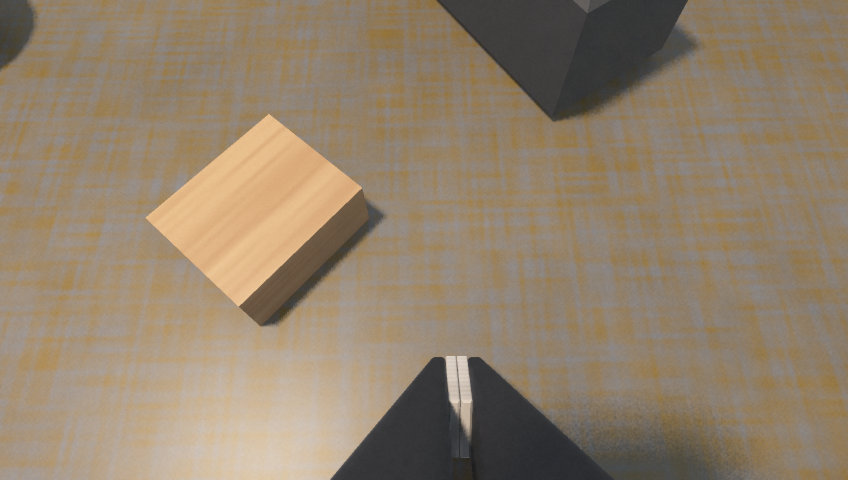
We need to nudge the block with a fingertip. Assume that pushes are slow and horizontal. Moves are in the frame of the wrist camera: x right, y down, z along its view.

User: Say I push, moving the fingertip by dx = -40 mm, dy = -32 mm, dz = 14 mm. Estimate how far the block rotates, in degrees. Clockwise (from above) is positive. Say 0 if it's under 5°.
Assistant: 0
